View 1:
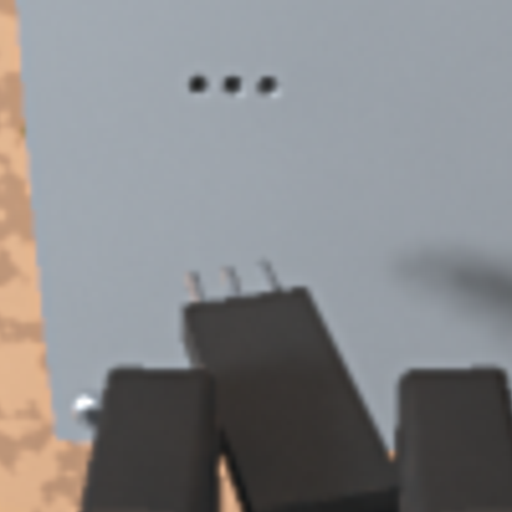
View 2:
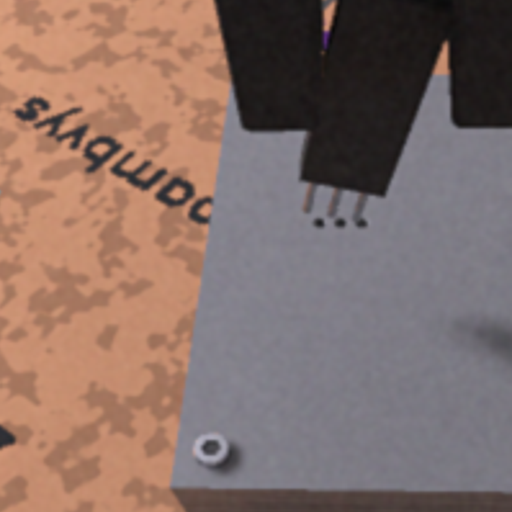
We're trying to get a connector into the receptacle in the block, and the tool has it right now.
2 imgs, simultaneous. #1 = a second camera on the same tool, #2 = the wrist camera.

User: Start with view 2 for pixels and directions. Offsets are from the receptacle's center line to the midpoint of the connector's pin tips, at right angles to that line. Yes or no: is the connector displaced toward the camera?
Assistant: Yes

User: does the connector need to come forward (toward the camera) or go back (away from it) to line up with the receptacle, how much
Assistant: back, 12.5 mm

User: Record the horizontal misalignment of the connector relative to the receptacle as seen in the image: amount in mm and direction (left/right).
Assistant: 1.4 mm left

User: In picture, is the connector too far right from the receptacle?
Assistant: No

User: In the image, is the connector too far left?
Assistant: Yes

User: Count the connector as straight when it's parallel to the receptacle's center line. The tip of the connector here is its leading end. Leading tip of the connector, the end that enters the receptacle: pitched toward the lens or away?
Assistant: Away

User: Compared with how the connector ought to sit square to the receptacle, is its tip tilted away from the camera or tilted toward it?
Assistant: Away from the camera

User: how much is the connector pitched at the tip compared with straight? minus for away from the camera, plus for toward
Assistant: -3°

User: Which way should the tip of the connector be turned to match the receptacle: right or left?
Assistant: Right
